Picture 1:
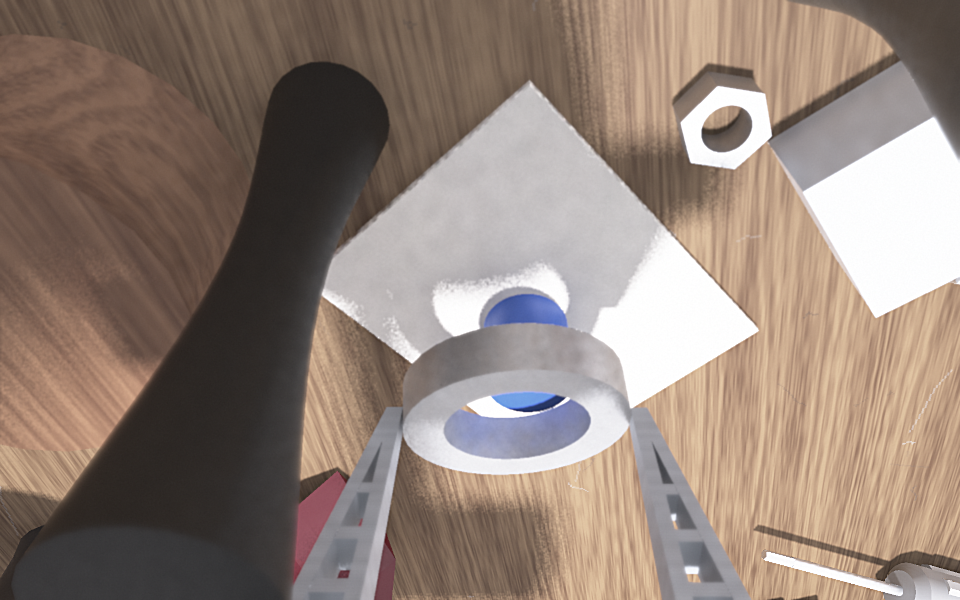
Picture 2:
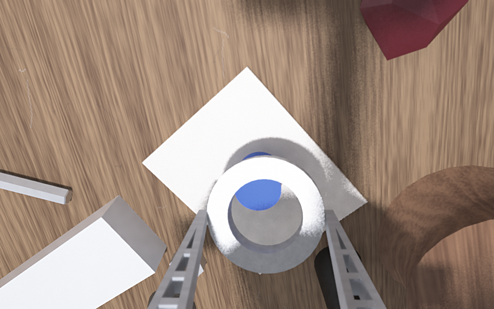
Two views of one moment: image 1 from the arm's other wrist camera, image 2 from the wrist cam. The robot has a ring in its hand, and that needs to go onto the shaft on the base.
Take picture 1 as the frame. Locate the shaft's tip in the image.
x=530, y=380
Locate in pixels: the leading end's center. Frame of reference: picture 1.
x=513, y=384
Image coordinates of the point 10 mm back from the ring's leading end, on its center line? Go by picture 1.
x=517, y=426
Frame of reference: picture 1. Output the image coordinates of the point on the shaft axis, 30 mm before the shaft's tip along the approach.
x=539, y=486
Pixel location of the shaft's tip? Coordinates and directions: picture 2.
x=257, y=190
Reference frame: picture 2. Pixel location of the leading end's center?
x=266, y=210
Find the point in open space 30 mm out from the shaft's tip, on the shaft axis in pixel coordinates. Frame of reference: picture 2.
x=252, y=228
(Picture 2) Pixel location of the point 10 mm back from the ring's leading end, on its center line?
x=264, y=216
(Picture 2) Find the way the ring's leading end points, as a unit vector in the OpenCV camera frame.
[0.12, -0.10, 0.99]
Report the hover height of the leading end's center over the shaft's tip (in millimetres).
7.0
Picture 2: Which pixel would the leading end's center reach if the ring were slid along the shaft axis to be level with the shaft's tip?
x=267, y=202
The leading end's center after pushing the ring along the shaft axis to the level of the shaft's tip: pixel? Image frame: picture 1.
x=511, y=362
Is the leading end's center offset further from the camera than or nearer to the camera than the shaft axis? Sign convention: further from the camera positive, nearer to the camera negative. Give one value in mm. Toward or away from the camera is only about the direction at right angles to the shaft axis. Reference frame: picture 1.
-6.0
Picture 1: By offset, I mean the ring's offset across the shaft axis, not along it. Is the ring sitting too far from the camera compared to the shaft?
No
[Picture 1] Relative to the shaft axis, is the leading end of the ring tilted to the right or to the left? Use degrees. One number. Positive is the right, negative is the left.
-1.2
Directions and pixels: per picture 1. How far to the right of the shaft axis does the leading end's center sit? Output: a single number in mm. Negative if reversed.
-3.8
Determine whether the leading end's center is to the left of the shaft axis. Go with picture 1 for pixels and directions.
yes
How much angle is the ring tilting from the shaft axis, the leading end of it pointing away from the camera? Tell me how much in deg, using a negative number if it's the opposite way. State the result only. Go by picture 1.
-17.3
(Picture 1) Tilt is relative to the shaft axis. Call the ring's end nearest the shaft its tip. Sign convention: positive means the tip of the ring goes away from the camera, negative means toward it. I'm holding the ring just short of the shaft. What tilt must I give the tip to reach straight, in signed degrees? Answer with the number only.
17.3
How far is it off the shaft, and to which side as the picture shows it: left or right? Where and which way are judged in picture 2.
4.7 mm to the right
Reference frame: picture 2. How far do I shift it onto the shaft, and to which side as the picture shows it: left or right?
4.7 mm to the left
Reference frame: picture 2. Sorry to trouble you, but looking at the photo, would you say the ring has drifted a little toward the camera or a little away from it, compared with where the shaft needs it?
away
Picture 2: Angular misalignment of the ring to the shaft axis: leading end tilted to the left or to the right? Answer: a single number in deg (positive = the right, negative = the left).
3.8
